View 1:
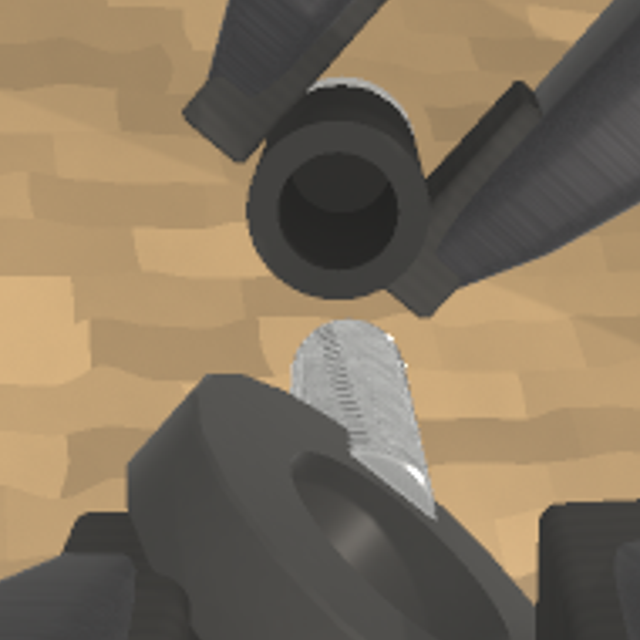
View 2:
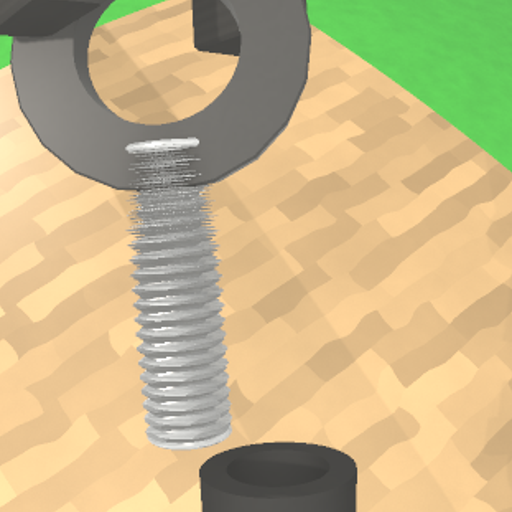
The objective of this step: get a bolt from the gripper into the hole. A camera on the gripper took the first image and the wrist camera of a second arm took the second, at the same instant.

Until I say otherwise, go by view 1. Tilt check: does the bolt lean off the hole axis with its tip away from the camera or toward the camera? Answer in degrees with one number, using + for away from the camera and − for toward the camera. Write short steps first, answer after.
If it were straight, the bolt would be seen about 19° from end-on
It's seen about 18° from end-on
Its back end leans 19 - 18 = 1° toward the camera, so its tip points away from the camera
Answer: +1
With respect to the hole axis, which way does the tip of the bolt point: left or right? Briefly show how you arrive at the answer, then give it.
Tip at [347, 371]
30 mm back along its center line: [360, 507]
If it were straight, that would be at [344, 517]
The difference has a component of 16.3 px right
At about 15.07 px/mm, that's 16.3 / 15.07 = 1.1 mm
Its back end leans asin(1.1 / 30) = 2° that way, so its tip points left
Answer: left
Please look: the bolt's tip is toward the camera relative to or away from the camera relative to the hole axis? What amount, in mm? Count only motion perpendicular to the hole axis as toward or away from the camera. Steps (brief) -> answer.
View 1: tip at [347, 371], hole at [337, 211]
View 2: tip at [189, 435], hole at [278, 467]
Let g be the gap along the axis, d the offset away from view 1's camera, and s the offset to the right in view 1
s ≈ 1.4 mm
In view 1 it looks 13.7 mm out along the axis: 0.22 g + 0.98 d - 0.03 s = 13.7
In view 2 it looks 3.9 mm out along the axis: 0.94 g + 0.28 d - 0.22 s = 3.9
Solving: g = 0.3 mm, d = 14.0 mm
Answer: away, 14.0 mm
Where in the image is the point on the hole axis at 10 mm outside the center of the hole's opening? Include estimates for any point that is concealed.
[336, 239]
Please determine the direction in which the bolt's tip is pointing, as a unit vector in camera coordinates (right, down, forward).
[0.00, -0.19, 0.98]
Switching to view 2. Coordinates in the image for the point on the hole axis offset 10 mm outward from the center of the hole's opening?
[274, 367]
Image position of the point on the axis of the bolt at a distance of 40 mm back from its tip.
[161, 70]
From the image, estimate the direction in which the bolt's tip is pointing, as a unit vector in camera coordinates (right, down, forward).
[0.06, 0.95, 0.30]
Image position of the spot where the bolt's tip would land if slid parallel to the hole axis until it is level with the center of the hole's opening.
[189, 438]
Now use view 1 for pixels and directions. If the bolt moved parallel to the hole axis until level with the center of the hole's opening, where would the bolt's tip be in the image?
[347, 370]
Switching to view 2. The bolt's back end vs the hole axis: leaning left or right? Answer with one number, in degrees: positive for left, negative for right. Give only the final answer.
+1
